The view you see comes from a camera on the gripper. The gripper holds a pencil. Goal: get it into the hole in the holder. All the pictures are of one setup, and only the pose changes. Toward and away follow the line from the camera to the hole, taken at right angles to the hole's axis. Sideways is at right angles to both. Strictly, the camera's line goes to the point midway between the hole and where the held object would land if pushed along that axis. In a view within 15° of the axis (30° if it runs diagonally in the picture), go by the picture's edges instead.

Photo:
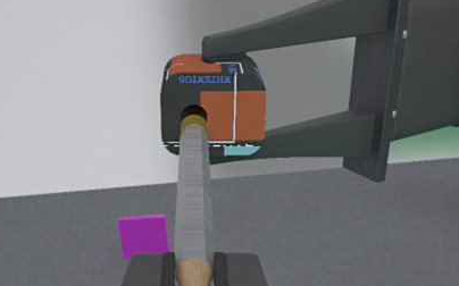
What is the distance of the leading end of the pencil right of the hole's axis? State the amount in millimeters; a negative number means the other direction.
0.0

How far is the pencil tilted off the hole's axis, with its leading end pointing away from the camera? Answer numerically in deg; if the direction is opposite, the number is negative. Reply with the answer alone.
0

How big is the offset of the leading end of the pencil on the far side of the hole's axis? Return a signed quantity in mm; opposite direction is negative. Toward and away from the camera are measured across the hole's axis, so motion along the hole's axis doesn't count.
0.0
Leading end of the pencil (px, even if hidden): [194, 126]

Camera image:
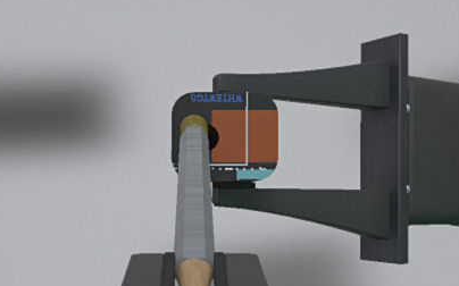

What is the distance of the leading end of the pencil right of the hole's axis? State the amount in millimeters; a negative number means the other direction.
-3.8

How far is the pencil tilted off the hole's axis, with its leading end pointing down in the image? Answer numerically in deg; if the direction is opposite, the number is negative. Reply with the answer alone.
-25

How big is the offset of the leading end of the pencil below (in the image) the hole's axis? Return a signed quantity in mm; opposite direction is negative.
-3.3
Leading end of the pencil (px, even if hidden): [194, 126]

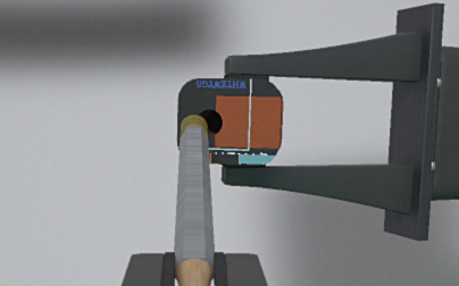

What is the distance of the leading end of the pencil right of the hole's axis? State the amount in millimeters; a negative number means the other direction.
-3.3

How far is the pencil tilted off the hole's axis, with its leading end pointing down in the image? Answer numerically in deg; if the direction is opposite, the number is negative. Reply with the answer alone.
-18

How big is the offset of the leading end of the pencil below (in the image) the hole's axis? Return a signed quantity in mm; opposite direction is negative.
+1.1
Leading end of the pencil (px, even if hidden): [194, 126]

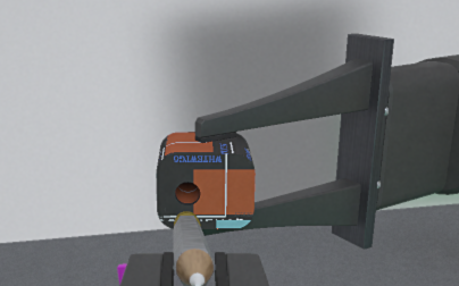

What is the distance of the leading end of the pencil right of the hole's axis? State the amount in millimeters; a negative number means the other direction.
-0.1

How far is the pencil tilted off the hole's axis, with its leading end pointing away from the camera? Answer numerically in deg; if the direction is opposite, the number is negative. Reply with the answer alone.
+18

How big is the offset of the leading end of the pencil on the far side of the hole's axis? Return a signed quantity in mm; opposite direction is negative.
+4.2
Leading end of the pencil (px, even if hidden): [186, 223]

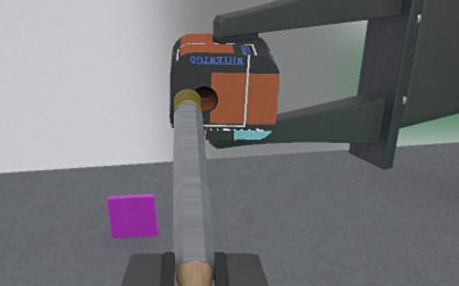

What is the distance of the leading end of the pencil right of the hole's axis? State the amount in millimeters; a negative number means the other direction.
-5.6

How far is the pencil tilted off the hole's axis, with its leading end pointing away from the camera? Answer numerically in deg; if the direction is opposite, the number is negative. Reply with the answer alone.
-4

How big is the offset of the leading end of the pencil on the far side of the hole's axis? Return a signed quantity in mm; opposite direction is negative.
-1.8
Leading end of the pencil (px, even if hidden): [187, 100]

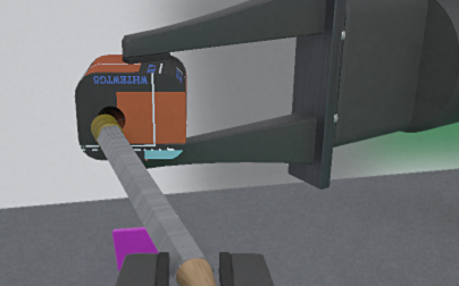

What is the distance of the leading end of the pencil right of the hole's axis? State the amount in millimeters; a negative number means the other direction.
-1.5

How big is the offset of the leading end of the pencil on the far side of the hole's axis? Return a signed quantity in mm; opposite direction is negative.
+1.7
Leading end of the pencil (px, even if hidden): [103, 126]

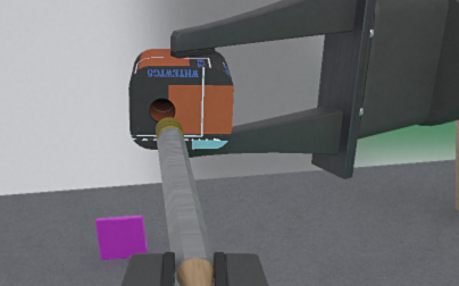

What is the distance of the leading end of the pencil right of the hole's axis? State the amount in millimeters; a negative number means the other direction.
+2.5

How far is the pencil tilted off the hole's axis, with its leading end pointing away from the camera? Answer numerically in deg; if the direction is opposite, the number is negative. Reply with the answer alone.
+1

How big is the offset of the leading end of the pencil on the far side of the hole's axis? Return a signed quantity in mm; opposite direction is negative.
+2.1
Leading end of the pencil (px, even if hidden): [168, 129]

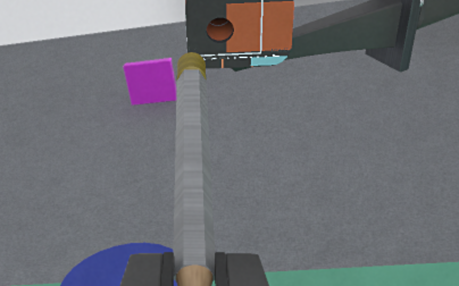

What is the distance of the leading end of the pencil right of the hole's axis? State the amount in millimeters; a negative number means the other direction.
-10.0

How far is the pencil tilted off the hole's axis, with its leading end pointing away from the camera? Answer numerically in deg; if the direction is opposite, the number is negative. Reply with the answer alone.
0

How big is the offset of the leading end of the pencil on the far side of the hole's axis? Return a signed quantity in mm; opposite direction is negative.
+0.1
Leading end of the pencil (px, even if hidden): [191, 63]
